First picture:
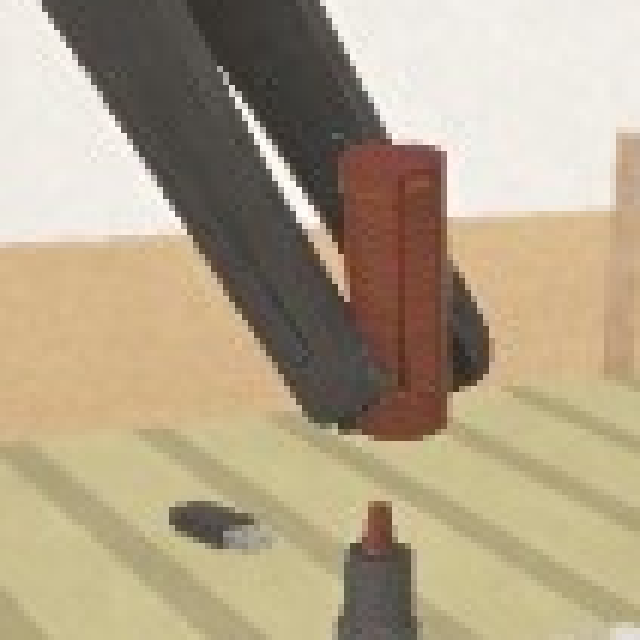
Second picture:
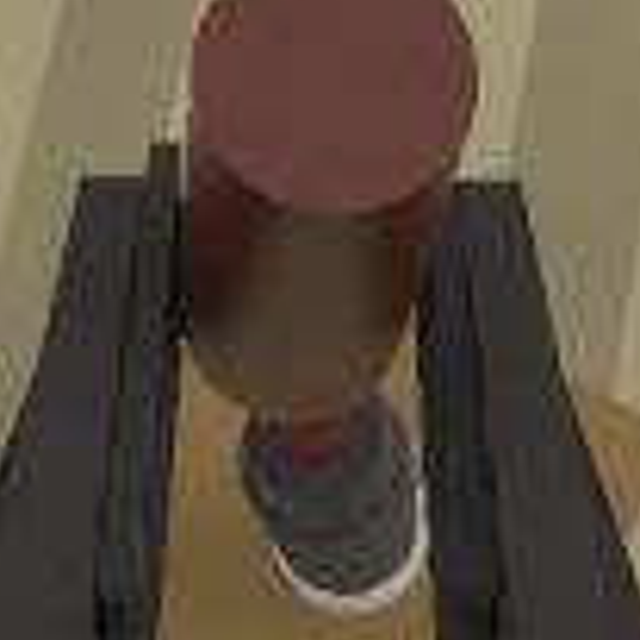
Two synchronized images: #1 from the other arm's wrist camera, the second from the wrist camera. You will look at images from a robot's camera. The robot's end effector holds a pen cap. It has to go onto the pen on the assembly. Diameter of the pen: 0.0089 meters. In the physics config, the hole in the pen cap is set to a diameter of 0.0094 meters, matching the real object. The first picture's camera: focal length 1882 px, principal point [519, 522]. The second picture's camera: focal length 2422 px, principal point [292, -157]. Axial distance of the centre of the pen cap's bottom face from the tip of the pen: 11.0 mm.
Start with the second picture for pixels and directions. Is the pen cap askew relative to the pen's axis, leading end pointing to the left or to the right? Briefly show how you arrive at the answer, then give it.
Leading end at [293, 311]
30 mm back along its center line: [331, 93]
If it were straight, that would be at [242, 151]
The difference has a component of 88.4 px to the right
At about 24.37 px/mm, that's 88.4 / 24.37 = 3.6 mm
Its back end leans asin(3.6 / 30) = 7° that way, so its leading end points to the left
Answer: Left
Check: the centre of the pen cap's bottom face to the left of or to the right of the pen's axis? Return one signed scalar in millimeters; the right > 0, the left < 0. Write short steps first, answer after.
Leading end at [293, 311], pen at [307, 412]
Gap along the axis ≈ 11.0 mm
Pushed straight on, it lands at [306, 354]
Its miss has a component of 1.0 px to the left
Scale that way ≈ 17.82 px/mm
Offset = 1.0 / 17.82 = 0.1 mm
Answer: -0.1
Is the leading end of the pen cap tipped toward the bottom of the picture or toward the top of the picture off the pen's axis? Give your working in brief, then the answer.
Leading end at [293, 311]
30 mm back along its center line: [331, 93]
If it were straight, that would be at [242, 151]
The difference has a component of 57.8 px toward the top of the picture
At about 23.8 px/mm, that's 57.8 / 23.8 = 2.4 mm
Its back end leans asin(2.4 / 30) = 5° that way, so its leading end points toward the bottom of the picture
Answer: Down
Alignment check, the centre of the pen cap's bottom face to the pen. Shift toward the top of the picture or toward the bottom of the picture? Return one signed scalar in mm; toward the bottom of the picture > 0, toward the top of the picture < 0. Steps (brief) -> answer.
Leading end at [293, 311], pen at [307, 412]
Gap along the axis ≈ 11.0 mm
Pushed straight on, it lands at [306, 354]
Its miss has a component of 58.6 px toward the top of the picture
Scale that way ≈ 18.15 px/mm
Offset = 58.6 / 18.15 = 3.2 mm
Answer: 3.2
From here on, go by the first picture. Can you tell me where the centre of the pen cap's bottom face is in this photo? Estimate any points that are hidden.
[399, 422]
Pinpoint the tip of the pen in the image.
[380, 504]
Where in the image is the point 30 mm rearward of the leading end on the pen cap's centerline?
[395, 174]
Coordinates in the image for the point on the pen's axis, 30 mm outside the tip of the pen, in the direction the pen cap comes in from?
[385, 258]
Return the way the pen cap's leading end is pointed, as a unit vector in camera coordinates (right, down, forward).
[-0.01, 0.89, 0.45]
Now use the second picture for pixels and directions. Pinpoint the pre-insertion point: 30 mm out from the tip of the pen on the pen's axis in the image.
[264, 291]
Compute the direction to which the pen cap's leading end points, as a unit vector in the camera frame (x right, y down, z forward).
[-0.05, 0.46, 0.88]
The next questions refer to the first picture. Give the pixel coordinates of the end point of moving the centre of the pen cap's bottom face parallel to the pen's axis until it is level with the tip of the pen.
[397, 510]
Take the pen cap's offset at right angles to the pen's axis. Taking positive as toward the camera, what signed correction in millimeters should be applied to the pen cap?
-2.4 mm
